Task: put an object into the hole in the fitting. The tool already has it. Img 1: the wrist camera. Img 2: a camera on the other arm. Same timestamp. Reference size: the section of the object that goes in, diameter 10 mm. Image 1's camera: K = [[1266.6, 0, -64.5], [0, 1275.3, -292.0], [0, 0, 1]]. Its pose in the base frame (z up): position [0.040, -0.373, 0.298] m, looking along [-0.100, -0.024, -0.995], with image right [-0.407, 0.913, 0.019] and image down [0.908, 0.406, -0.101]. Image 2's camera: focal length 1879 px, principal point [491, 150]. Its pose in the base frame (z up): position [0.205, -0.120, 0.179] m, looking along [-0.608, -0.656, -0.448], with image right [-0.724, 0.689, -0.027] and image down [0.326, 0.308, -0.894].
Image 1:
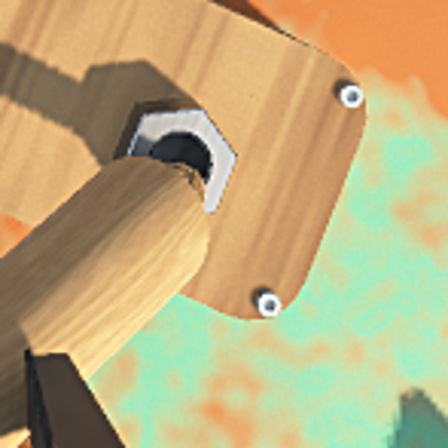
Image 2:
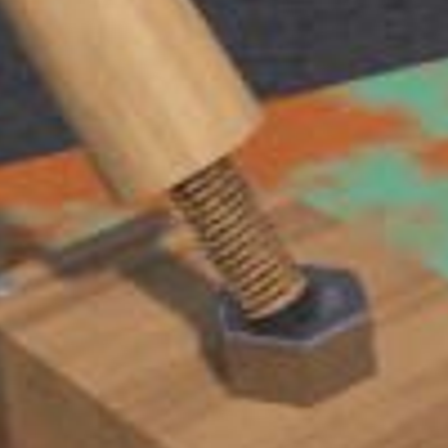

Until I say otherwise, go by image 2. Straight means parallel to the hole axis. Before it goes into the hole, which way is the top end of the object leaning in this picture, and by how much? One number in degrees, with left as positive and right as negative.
25°
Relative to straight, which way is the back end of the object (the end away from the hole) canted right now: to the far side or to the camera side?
Far side
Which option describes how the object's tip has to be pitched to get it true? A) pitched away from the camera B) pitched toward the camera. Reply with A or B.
A
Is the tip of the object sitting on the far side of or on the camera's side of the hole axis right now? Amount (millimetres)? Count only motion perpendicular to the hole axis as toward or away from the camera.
camera's side, 3.4 mm
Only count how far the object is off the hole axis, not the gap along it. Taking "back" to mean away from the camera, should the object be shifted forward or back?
back
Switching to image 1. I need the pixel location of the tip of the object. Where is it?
[181, 189]
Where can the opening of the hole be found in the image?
[179, 164]
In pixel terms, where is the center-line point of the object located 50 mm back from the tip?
[88, 275]
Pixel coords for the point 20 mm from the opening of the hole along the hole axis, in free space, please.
[203, 192]
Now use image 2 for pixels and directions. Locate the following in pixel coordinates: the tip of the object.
[275, 299]
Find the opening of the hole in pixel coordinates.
[292, 300]
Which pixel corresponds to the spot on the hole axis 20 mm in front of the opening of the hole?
[281, 170]
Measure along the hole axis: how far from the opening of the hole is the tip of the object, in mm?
2.3 mm
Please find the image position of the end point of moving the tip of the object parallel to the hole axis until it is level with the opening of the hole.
[277, 314]
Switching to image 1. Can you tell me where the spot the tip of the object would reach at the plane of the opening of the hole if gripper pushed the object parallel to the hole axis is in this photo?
[179, 185]
